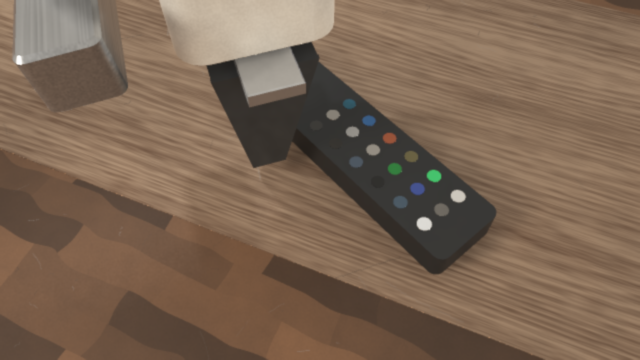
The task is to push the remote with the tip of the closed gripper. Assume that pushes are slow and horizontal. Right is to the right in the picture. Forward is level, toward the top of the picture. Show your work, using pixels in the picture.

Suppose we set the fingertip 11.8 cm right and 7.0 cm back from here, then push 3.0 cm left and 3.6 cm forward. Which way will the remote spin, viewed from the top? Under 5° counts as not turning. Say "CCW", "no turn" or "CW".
Center of mass: [356, 146]
Path: [521, 282] to [443, 214]
Looking along the push, its line passes 0.1 cm right of the center of mass.
That leaves almost no lever to turn it.
Answer: no turn
